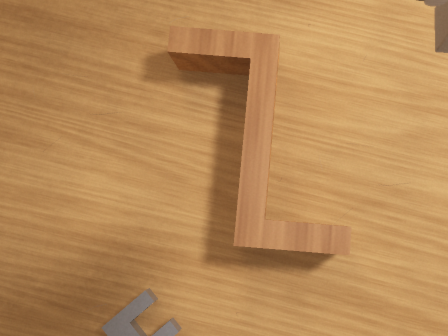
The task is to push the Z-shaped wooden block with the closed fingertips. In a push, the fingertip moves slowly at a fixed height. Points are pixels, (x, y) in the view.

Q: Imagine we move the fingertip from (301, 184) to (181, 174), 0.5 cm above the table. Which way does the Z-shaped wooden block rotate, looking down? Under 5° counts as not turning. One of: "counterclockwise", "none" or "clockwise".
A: clockwise
